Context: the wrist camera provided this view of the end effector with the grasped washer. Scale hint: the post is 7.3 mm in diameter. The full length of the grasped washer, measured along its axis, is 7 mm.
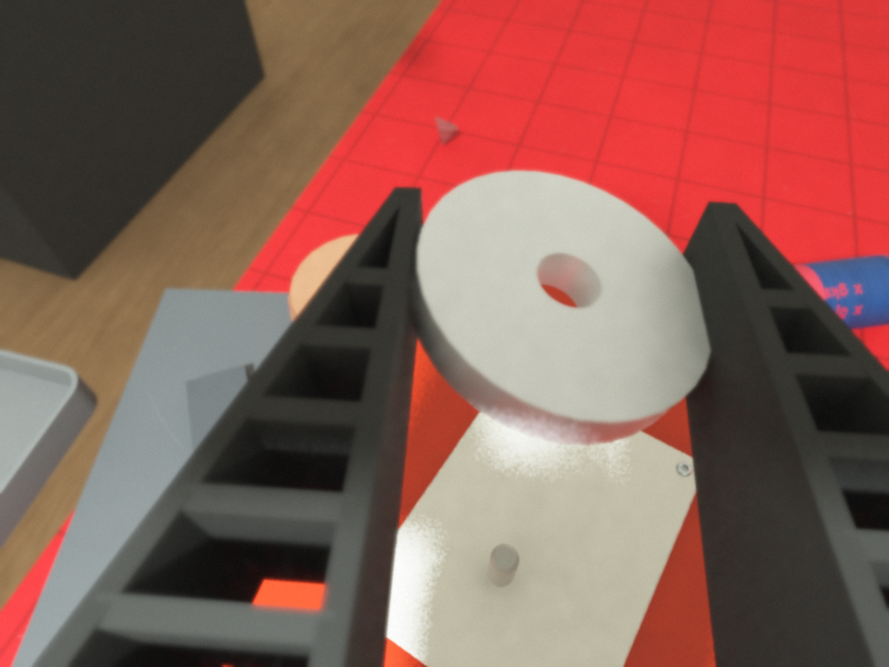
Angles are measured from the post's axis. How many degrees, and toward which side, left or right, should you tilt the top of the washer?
14 degrees, left

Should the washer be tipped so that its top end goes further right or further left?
left

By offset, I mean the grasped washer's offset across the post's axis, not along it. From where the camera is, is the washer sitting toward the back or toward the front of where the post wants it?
back

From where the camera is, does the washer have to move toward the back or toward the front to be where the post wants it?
front

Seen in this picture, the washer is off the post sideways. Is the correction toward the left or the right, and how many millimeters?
Toward the right, 3.1 mm

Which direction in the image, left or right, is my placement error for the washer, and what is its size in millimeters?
Left, 3.1 mm

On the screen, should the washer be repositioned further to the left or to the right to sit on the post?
It should be repositioned further to the right.
